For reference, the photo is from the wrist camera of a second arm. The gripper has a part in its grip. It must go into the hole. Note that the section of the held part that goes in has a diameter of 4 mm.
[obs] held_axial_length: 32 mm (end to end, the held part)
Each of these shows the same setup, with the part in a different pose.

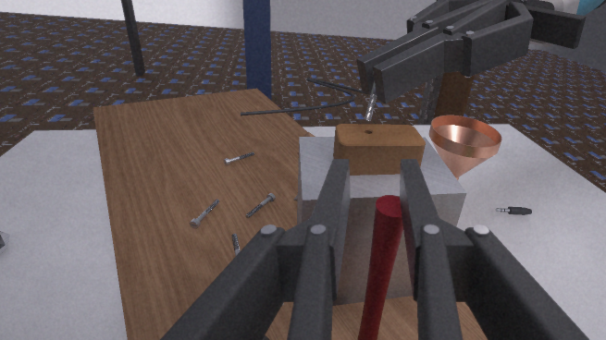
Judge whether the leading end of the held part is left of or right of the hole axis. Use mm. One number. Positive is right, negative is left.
-1.1
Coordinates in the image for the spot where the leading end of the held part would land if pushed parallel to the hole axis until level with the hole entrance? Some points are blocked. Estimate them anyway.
(366, 131)

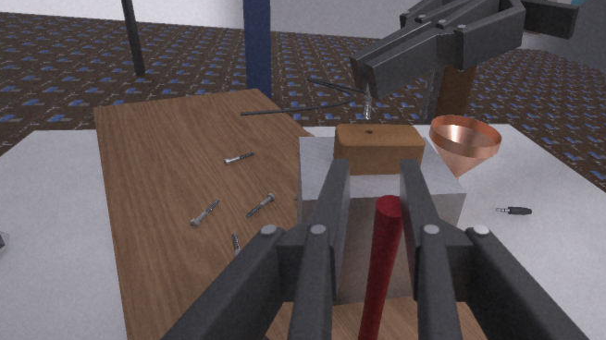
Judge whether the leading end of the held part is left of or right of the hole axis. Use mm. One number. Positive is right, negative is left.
-1.9
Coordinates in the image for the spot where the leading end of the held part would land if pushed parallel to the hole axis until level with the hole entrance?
(364, 132)

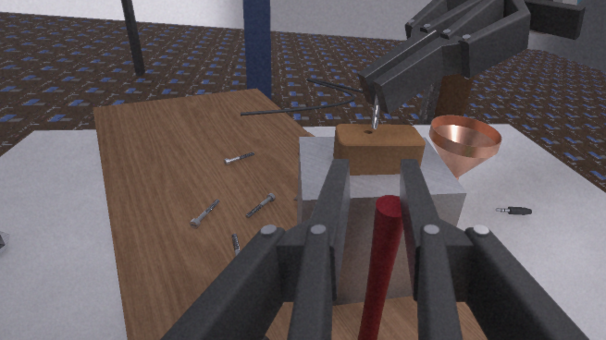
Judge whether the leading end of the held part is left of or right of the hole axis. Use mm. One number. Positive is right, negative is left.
3.6
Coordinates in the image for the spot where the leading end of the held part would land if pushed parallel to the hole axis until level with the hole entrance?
(374, 127)

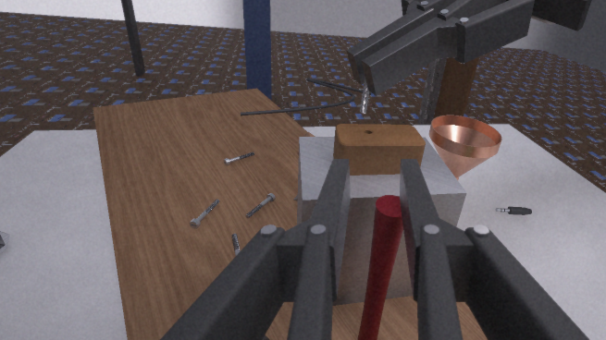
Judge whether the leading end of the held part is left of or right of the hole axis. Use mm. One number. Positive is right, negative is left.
-4.6
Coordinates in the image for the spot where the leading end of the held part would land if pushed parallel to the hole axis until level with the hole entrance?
(360, 130)

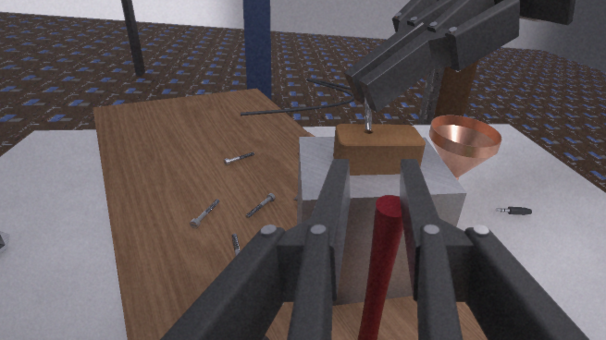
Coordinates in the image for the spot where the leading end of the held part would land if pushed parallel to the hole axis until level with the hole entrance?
(368, 130)

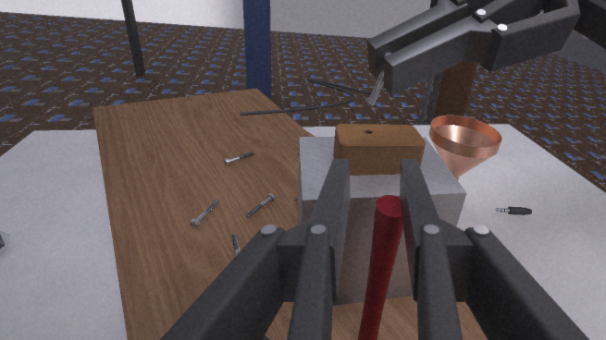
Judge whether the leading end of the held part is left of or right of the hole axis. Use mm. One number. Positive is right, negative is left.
-0.4
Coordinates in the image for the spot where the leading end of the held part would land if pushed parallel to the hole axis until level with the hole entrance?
(366, 137)

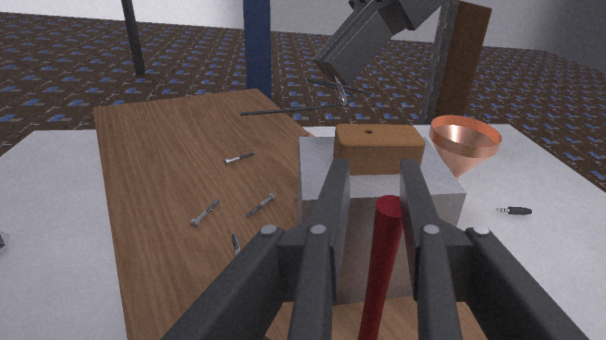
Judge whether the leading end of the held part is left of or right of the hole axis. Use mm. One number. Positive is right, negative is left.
-17.4
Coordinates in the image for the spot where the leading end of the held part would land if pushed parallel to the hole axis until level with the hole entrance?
(344, 110)

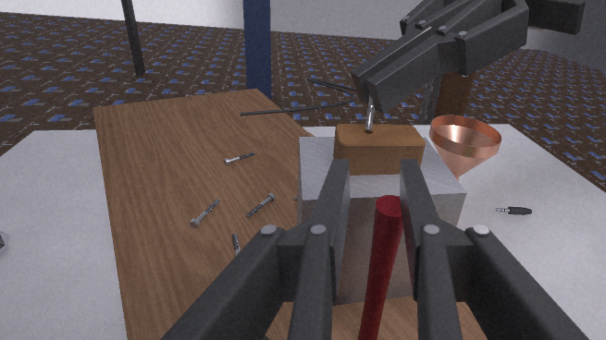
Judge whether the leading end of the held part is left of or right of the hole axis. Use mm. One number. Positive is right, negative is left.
0.0
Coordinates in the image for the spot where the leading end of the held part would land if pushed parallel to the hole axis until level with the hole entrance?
(368, 131)
